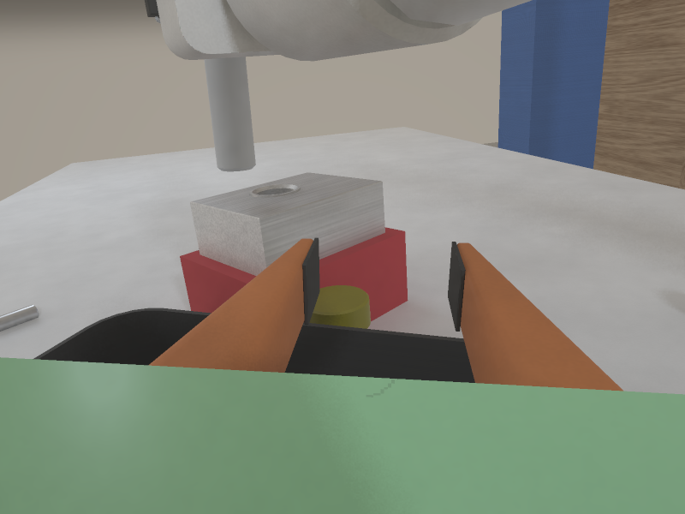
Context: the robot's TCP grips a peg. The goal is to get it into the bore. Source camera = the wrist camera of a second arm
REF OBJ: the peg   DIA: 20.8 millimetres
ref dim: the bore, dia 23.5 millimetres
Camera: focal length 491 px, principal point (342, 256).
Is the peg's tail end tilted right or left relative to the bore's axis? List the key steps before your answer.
Bottom at (237, 169)
50 mm back along its center line: (226, 71)
If it were straight, that would be at (221, 71)
The difference has a component of 4.5 px right
At about 1.98 px/mm, that's 4.5 / 1.98 = 2.3 mm
Its tail end leans asin(2.3 / 50) = 3° that way, so its bottom points left
=> Right
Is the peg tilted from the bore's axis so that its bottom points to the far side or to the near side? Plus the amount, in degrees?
1 deg to the near side
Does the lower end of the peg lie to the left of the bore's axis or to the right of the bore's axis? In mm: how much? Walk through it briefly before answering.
Bottom at (237, 169), bore at (275, 189)
Gap along the axis ≈ 17.7 mm
Pushed straight in, it lands at (241, 200)
Its miss has a component of 34.4 px left
Scale that way ≈ 1.74 px/mm
Offset = 34.4 / 1.74 = 19.8 mm
=> 19.8 mm left
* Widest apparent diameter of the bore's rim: 39 px
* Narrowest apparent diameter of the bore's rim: 8 px
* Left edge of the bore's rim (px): (255, 191)
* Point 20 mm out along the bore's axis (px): (270, 156)
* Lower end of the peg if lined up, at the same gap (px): (271, 159)
